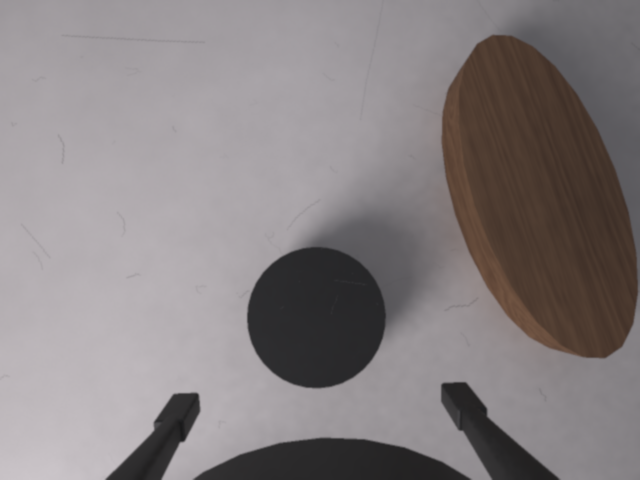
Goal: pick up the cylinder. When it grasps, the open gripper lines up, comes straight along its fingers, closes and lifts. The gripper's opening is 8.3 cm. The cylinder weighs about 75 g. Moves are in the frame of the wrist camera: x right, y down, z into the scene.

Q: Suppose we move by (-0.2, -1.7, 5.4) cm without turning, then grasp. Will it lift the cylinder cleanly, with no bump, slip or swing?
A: Yes.
